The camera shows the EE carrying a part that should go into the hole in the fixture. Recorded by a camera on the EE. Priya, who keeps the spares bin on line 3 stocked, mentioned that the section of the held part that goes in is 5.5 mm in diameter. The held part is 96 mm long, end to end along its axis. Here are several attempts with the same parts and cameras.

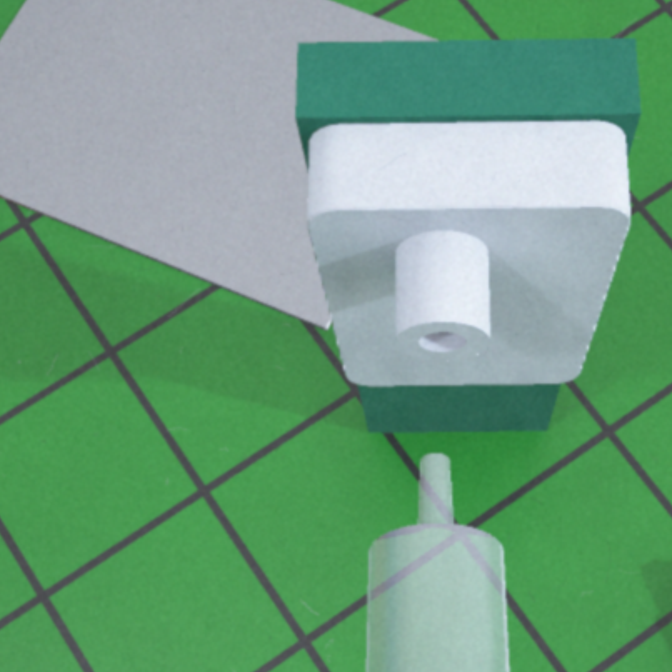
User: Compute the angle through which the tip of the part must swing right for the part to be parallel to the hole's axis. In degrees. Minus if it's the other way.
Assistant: 0

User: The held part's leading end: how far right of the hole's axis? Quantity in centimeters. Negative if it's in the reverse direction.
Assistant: -0.14

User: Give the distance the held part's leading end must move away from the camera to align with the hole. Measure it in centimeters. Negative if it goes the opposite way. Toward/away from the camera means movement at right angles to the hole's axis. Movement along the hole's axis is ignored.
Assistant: -0.04

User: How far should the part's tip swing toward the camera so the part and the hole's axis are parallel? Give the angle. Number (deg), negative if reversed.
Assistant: 14
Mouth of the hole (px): (442, 342)
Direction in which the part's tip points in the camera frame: [-0.01, -0.88, 0.48]
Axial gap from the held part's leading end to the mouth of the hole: 1.96 cm

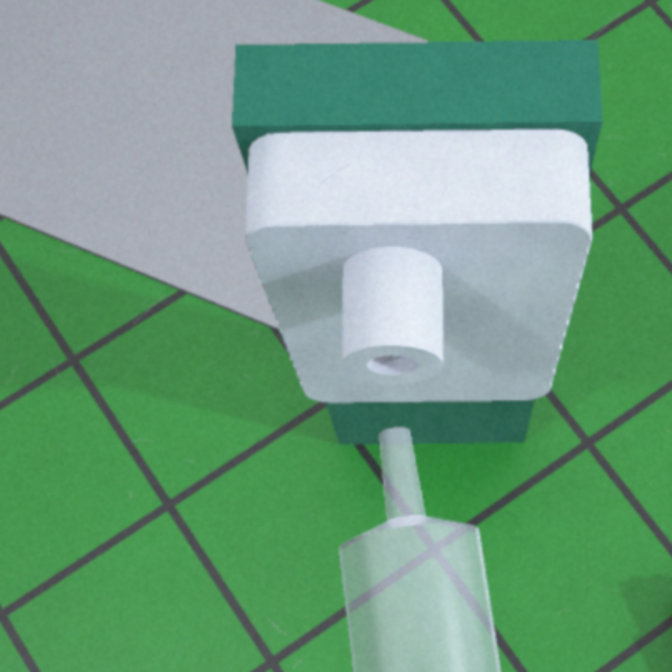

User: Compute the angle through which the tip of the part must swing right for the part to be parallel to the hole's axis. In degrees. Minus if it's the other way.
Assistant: 8

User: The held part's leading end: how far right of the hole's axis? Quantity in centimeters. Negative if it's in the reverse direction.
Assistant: 0.03

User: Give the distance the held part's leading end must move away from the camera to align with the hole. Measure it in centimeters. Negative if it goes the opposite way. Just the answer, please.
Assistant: 0.23

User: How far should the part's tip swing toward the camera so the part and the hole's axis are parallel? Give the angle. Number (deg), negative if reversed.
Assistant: 0
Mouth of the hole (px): (392, 365)
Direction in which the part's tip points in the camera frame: [-0.14, -0.96, 0.24]
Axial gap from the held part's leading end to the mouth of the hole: 1.13 cm

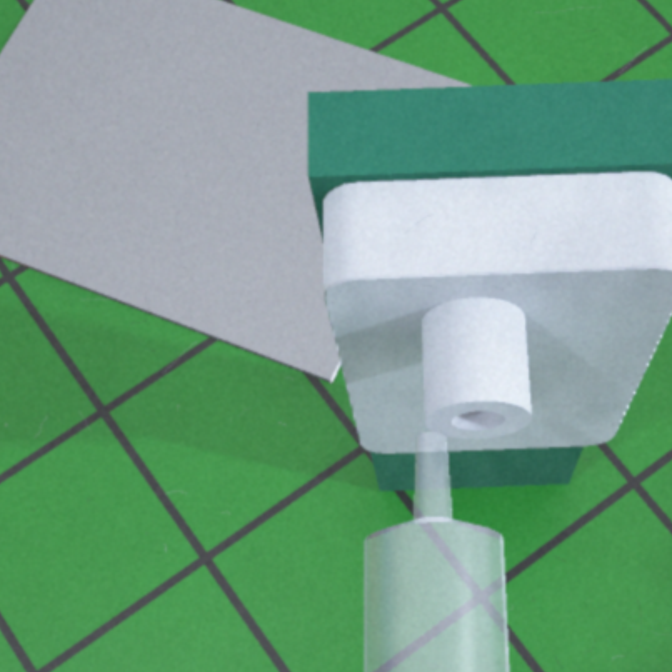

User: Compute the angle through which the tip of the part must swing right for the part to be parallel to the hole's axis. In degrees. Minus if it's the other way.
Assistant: -1

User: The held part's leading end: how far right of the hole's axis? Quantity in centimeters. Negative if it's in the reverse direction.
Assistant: -0.69

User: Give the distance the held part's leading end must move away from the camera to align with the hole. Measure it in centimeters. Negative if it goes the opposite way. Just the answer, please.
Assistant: -0.54

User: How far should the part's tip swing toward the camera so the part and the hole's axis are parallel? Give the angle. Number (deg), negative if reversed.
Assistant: 2
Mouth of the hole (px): (478, 420)
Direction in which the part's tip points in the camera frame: [-0.03, -0.95, 0.32]
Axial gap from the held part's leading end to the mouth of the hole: 0.02 cm
